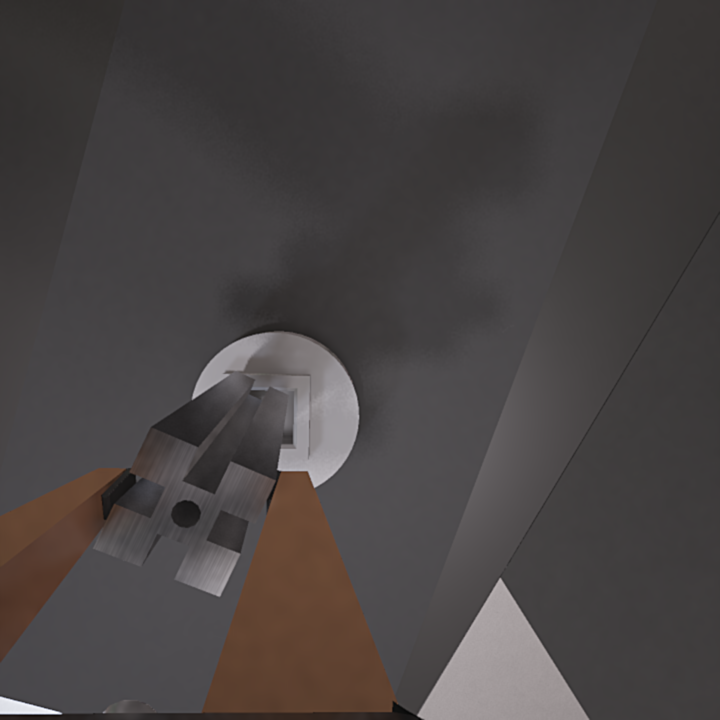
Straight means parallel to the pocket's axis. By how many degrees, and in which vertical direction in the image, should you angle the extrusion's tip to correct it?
2° up
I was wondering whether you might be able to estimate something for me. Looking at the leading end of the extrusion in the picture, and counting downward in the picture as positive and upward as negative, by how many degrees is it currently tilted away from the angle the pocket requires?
+2°
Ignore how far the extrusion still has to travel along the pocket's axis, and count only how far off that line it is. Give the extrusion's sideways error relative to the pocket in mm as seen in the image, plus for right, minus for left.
-6 mm
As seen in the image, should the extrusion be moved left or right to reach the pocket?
Right
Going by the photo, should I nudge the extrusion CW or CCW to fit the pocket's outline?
Nudge it 25° CCW.
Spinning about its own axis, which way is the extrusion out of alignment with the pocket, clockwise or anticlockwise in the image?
It's out clockwise.
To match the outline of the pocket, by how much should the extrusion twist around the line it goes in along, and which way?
Anticlockwise, 25°.
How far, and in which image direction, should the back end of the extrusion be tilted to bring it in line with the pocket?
5° to the left
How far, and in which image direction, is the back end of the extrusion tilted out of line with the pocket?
5° to the right
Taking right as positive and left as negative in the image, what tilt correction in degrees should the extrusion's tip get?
5°
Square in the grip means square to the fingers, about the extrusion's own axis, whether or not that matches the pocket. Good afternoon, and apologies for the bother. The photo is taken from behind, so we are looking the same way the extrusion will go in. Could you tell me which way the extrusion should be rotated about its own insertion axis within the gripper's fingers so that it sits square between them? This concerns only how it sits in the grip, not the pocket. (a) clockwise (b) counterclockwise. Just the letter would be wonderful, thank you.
b
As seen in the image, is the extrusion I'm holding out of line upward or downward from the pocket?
upward
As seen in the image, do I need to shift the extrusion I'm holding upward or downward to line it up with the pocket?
downward
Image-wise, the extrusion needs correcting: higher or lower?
Lower
